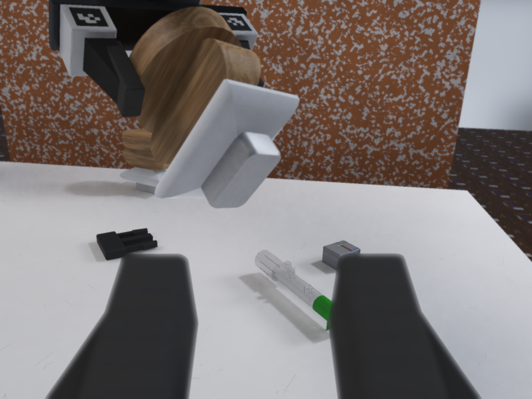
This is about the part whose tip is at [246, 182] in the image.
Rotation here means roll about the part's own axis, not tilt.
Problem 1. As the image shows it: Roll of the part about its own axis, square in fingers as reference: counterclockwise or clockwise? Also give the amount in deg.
15.3 deg clockwise
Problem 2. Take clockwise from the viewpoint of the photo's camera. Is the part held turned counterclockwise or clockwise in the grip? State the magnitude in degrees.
15.3 deg clockwise
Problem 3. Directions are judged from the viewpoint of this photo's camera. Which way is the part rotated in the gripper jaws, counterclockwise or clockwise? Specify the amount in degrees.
15.3 deg clockwise
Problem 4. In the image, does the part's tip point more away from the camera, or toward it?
Toward
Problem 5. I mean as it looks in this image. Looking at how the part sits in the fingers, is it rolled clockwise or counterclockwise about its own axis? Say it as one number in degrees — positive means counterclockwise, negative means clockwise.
-15.3
